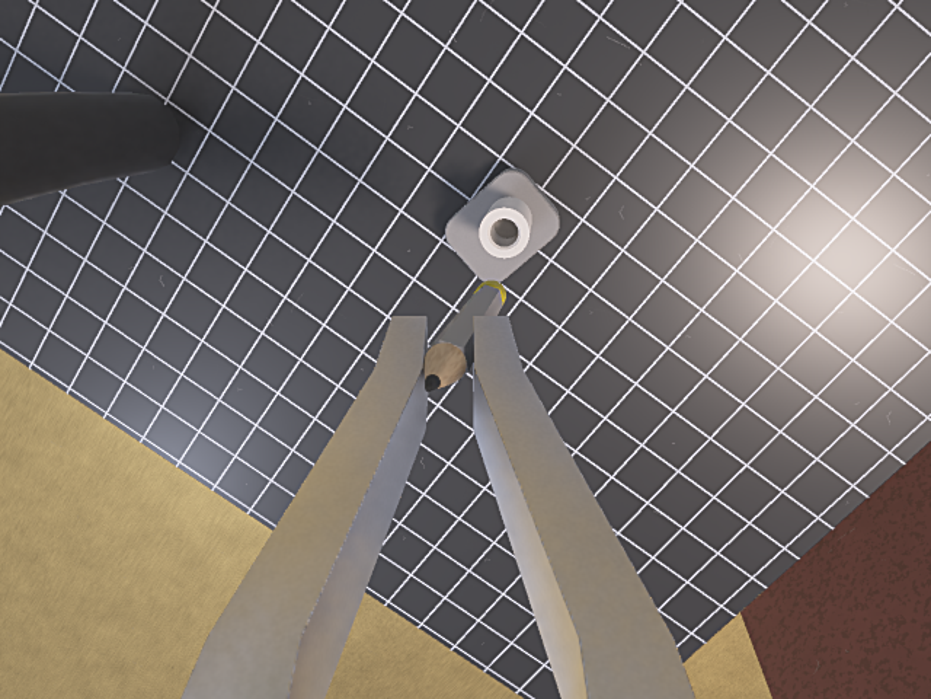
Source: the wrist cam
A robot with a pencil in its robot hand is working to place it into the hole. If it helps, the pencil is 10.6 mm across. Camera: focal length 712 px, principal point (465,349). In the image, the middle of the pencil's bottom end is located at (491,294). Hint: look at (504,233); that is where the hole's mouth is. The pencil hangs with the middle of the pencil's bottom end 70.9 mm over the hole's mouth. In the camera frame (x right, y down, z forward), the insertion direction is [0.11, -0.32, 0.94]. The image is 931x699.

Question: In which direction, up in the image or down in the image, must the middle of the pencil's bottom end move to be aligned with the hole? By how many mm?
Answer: Up, 10 mm
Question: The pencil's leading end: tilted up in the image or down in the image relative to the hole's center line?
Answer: Down
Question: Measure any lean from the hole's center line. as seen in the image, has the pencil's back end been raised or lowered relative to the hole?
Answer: it's been raised.
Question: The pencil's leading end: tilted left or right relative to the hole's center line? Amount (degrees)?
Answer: Right, 1.0°
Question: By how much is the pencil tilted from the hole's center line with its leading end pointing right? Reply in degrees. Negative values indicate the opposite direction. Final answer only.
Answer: 1.0
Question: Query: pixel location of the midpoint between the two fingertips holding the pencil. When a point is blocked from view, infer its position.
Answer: (450,347)
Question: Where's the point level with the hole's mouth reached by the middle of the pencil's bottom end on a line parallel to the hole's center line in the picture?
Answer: (504,256)
